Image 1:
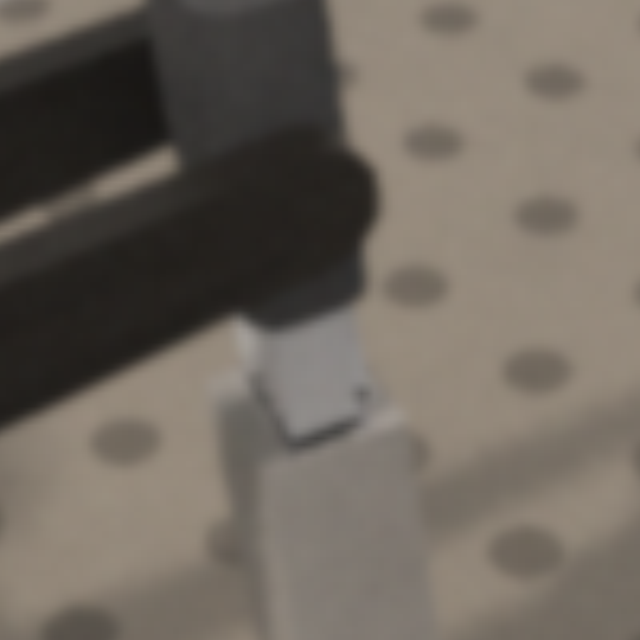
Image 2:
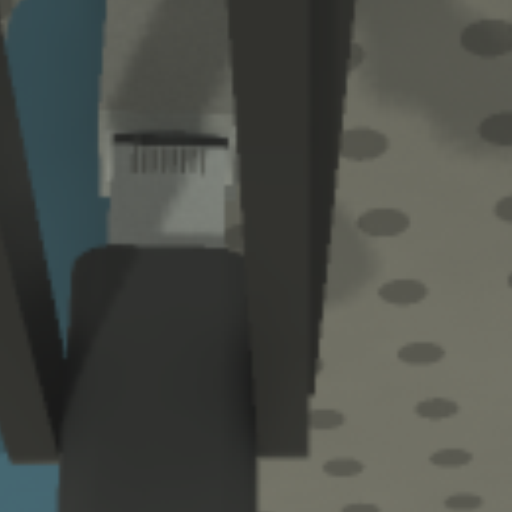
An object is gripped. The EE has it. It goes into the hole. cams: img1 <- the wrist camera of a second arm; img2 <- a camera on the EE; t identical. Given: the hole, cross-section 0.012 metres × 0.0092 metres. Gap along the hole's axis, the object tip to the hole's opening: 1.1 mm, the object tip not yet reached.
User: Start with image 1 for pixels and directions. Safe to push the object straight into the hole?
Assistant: Yes. It's lined up and straight, so slide it straight in.
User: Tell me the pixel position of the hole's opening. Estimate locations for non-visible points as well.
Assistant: [303, 400]
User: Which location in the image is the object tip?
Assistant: [300, 391]
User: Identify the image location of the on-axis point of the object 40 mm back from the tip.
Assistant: [239, 30]
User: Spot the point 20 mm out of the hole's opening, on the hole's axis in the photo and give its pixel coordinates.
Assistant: [273, 230]
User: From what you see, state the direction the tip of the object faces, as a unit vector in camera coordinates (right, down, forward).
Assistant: [0.07, 0.83, 0.56]
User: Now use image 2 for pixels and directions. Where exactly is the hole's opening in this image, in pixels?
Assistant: [169, 156]
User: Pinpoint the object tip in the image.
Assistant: [169, 164]
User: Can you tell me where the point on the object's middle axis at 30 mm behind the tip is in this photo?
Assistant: [160, 405]
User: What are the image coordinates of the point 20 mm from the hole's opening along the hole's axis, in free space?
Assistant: [163, 310]
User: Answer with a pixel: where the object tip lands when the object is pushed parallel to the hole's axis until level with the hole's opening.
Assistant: [169, 156]
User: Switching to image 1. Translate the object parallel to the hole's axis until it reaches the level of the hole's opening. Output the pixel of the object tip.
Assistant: [302, 400]
